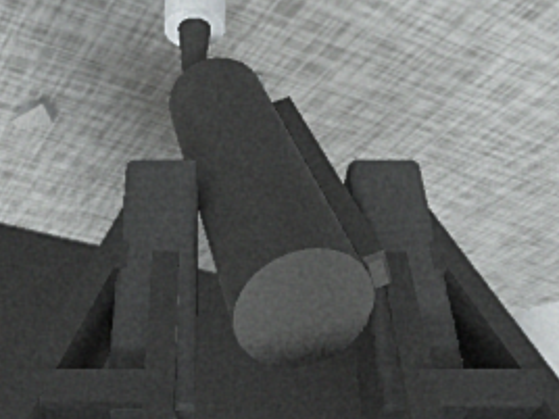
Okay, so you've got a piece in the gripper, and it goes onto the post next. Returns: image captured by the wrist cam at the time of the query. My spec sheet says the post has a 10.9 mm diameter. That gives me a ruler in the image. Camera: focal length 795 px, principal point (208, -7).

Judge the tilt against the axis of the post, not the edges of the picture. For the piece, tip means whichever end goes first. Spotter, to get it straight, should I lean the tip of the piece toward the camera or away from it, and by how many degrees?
Toward the camera, 25°

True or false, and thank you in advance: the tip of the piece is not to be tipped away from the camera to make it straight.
True

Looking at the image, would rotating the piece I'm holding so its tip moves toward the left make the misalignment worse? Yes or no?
Yes

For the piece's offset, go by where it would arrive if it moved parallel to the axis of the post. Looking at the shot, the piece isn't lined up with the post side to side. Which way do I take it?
Left
